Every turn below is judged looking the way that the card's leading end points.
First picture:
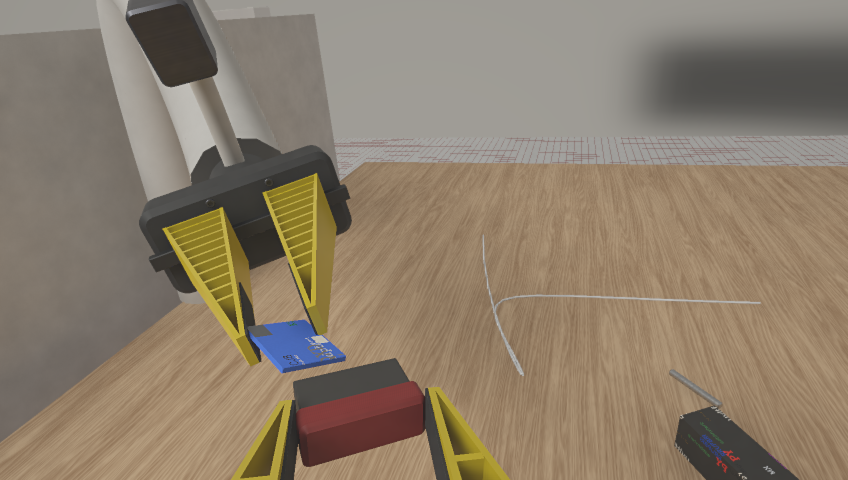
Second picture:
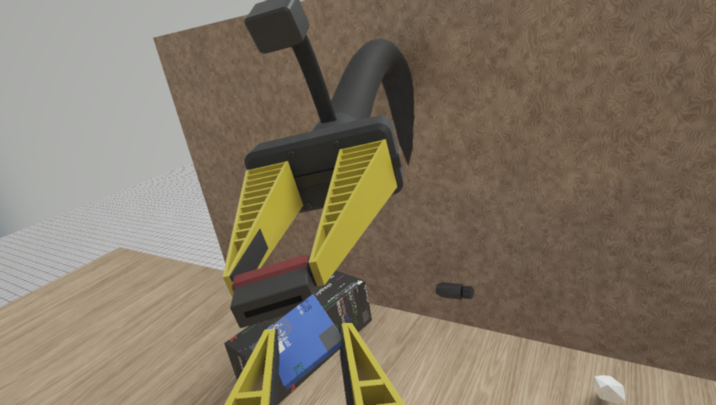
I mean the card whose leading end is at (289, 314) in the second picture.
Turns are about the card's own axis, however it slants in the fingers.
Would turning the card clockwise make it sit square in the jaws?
Yes
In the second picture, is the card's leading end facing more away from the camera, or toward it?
Away
